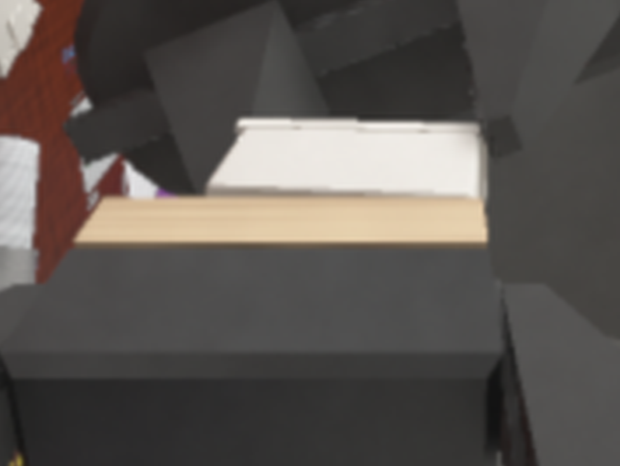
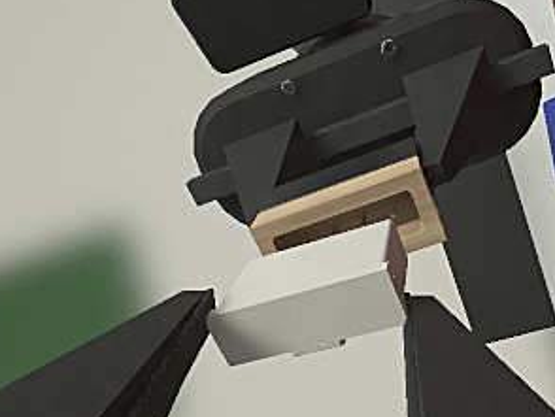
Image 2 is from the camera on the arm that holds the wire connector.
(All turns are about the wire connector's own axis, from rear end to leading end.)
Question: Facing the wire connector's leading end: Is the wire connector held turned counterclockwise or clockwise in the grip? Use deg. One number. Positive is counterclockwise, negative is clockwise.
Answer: -21
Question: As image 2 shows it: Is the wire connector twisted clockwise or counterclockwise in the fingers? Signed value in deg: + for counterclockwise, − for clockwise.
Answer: 21
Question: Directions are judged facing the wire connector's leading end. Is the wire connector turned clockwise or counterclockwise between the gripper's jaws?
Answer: clockwise
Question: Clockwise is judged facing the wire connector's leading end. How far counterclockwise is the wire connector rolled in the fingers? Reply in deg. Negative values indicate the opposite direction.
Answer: -21
